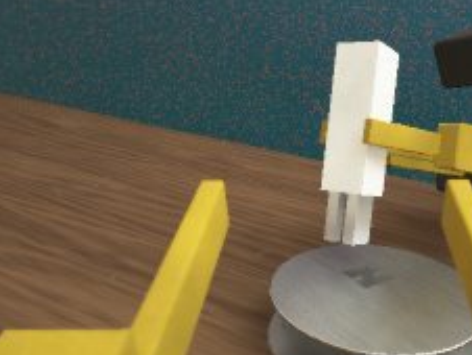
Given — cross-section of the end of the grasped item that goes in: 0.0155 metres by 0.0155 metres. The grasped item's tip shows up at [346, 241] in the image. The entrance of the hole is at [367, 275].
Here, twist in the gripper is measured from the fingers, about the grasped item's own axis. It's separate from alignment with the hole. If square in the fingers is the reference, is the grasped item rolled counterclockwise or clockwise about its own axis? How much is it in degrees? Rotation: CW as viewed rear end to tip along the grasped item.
Hard to tell from this view: somewhere between 1 deg clockwise and 29 deg counterclockwise. A closer look or another angle would help.
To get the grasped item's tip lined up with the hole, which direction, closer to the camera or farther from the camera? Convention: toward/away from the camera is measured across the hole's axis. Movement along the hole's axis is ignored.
Closer
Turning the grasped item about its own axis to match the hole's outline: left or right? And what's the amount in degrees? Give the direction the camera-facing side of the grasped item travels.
Can't tell exactly from this view: somewhere between 42 deg left and 12 deg left. I'd look again from closer, or from another side.
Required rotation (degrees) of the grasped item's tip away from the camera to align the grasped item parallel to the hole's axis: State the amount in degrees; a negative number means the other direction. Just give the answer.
+17
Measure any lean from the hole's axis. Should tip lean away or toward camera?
away
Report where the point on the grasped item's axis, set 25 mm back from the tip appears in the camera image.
[352, 189]
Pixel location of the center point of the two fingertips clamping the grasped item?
[344, 131]
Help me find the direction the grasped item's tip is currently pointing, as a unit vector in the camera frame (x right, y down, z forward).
[-0.11, 0.99, 0.06]
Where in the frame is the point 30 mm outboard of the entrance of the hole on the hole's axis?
[374, 214]
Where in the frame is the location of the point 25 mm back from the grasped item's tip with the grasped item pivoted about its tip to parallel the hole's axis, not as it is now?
[351, 191]
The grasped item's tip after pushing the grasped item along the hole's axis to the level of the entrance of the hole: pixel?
[344, 261]
